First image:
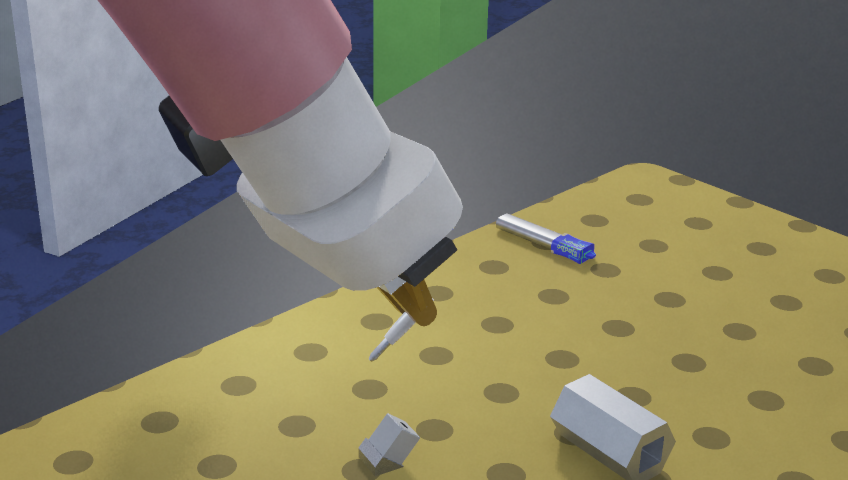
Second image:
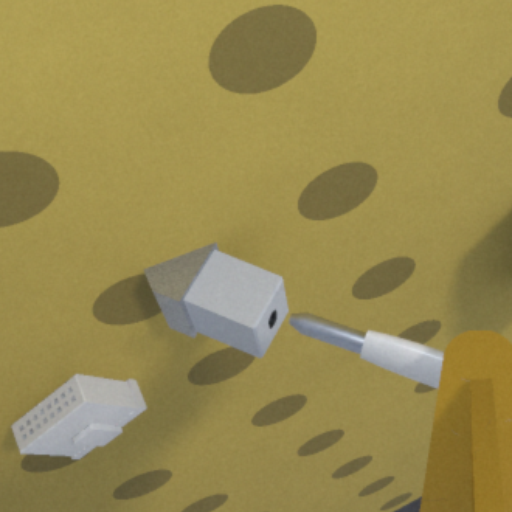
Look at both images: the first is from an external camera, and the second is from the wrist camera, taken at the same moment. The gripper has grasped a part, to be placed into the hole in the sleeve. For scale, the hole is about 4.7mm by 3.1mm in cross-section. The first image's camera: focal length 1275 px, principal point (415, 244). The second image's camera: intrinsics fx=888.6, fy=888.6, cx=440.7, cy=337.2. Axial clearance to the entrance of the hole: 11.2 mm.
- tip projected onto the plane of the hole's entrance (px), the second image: (221, 290)
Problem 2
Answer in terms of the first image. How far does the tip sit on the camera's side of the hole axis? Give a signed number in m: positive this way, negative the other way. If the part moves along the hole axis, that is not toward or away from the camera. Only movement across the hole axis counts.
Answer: -0.0140
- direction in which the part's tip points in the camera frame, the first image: [-0.68, 0.73, 0.07]
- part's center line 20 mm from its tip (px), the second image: (421, 363)
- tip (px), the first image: (370, 360)
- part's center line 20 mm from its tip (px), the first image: (402, 325)
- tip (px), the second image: (290, 318)
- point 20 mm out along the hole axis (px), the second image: (374, 361)
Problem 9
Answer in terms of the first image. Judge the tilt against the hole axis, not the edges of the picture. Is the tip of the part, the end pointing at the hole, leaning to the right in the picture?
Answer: No
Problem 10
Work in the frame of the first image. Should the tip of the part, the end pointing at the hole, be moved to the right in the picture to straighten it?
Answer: Yes
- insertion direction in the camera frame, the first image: [-0.58, 0.82, 0.06]
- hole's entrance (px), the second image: (272, 319)
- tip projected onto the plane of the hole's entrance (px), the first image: (354, 381)
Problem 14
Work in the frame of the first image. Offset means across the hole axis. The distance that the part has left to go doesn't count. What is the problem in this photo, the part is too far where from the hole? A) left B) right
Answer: A
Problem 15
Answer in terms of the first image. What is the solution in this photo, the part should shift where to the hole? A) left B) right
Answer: B
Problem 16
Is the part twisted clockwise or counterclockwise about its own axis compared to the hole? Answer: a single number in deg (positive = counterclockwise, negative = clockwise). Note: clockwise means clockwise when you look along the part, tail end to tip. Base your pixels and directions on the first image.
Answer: -4
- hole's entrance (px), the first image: (404, 425)
